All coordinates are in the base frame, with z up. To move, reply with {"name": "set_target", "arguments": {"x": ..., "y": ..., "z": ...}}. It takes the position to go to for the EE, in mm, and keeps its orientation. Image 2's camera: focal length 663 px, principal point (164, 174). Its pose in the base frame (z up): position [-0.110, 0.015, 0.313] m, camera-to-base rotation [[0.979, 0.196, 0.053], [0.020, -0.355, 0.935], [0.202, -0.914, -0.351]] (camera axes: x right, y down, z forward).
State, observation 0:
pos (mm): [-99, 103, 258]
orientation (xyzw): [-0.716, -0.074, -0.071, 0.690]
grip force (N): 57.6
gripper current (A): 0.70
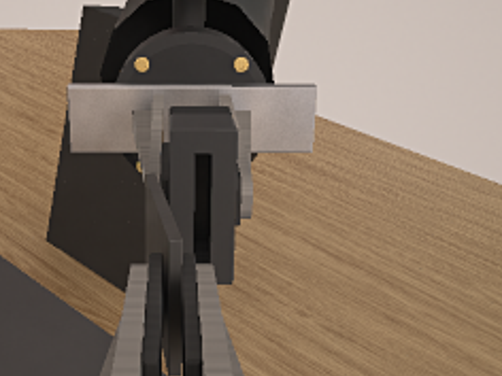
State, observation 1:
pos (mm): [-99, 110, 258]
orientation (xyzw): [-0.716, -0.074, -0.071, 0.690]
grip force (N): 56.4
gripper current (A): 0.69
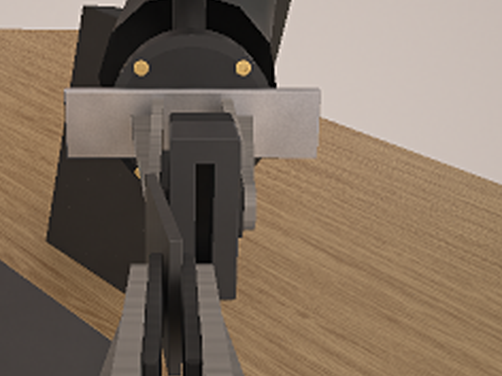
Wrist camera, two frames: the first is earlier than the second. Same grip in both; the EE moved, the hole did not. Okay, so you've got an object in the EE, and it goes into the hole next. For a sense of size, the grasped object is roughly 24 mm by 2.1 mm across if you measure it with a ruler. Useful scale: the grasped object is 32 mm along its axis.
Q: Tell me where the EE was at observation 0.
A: [-99, 103, 258]
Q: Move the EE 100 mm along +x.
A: {"name": "set_target", "arguments": {"x": 1, "y": 110, "z": 258}}
